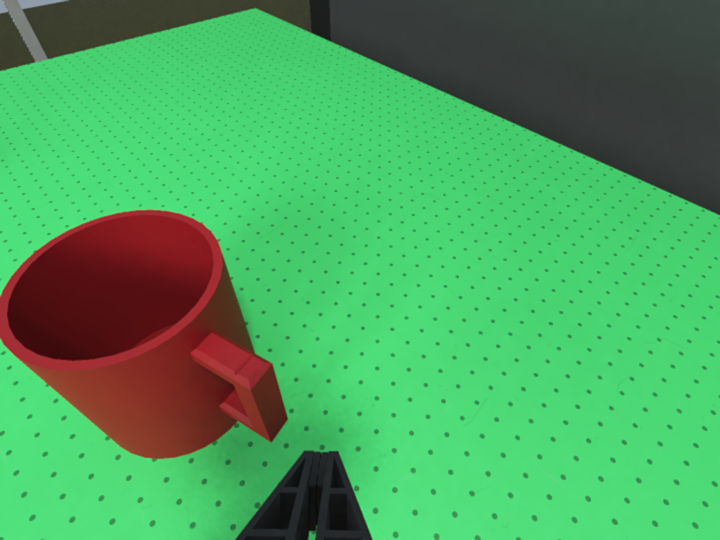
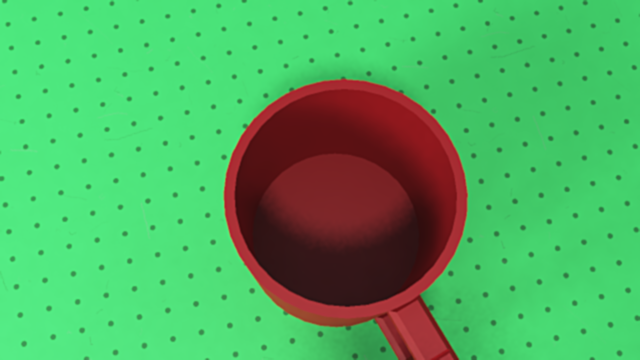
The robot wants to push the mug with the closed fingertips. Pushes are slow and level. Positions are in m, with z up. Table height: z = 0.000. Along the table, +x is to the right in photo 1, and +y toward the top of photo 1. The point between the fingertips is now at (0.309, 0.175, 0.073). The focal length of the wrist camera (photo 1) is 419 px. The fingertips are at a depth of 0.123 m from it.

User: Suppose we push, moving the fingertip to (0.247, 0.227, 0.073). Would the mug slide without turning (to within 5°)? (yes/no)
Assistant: yes

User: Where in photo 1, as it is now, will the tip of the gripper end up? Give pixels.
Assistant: (164, 323)

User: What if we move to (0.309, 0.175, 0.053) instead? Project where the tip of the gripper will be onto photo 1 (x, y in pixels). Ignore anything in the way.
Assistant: (324, 490)

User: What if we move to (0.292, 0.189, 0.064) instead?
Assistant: (274, 435)
